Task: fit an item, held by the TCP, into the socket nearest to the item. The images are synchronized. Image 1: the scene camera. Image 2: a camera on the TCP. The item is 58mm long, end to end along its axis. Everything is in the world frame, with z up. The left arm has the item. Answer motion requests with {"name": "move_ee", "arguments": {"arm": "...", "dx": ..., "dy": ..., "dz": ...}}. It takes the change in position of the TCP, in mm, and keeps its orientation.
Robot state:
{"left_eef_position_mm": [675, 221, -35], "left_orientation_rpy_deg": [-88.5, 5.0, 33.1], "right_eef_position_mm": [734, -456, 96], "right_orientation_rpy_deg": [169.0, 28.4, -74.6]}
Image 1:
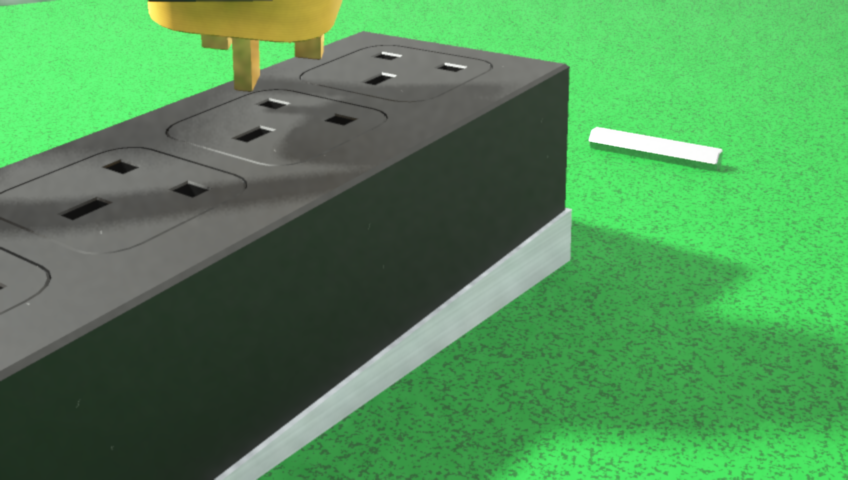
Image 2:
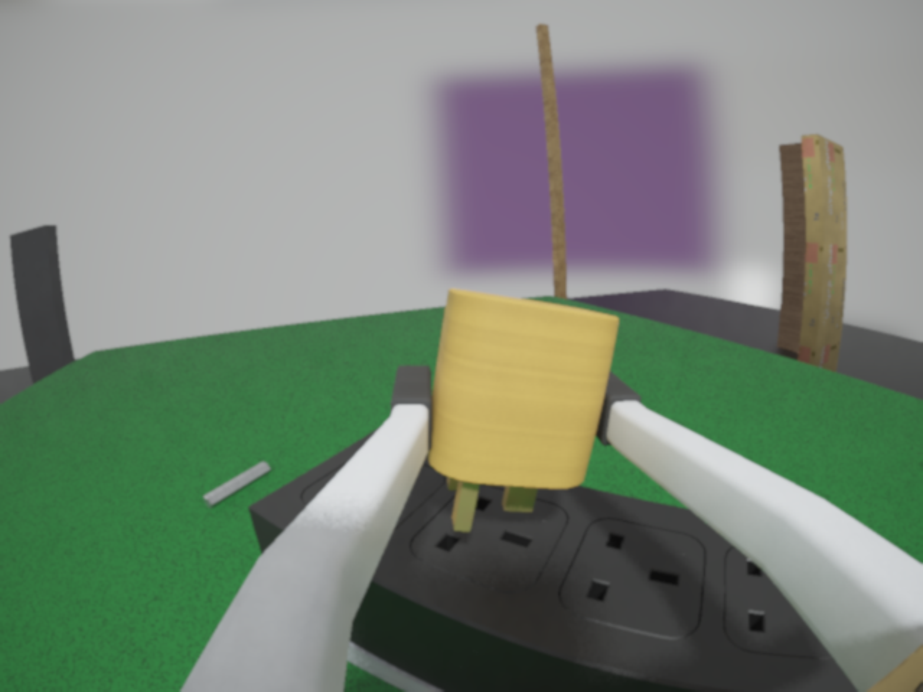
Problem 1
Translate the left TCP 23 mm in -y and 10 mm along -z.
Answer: {"name": "move_ee", "arguments": {"arm": "left", "dx": 0, "dy": -23, "dz": -10}}

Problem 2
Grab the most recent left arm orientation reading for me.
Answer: [-88.5, 5.0, 33.1]
